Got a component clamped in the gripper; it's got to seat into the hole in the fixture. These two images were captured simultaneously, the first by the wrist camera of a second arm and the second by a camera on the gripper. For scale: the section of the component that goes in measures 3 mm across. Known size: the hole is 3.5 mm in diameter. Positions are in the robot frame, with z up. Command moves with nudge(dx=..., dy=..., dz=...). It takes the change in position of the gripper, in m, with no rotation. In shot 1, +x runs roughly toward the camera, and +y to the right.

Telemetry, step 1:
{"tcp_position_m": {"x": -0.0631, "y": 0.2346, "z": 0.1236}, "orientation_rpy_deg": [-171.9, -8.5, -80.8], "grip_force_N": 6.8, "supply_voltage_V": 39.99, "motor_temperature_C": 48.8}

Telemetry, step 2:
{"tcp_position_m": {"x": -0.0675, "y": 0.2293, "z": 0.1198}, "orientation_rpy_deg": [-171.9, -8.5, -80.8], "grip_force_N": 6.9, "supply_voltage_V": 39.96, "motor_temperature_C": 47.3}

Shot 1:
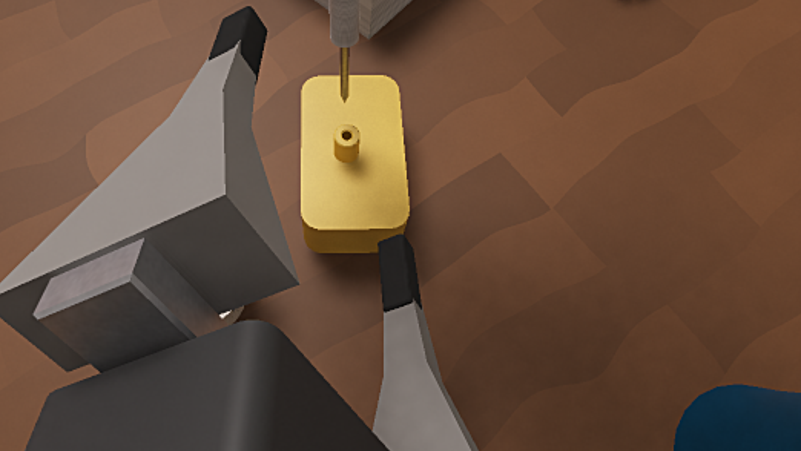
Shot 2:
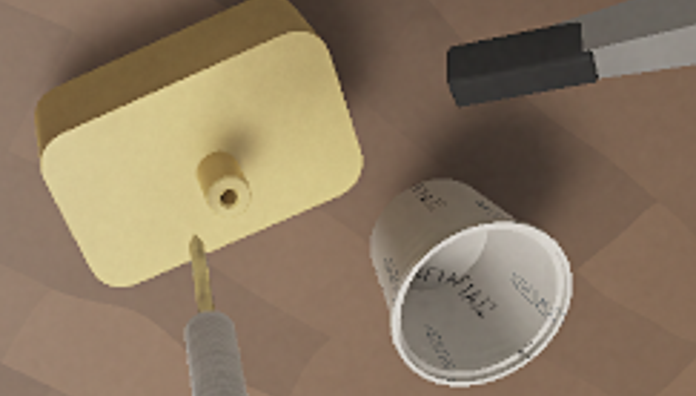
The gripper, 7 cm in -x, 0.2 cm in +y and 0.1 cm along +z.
nudge(dx=-0.0700, dy=0.0020, dz=0.0010)
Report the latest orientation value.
[-171.9, -8.5, -80.8]
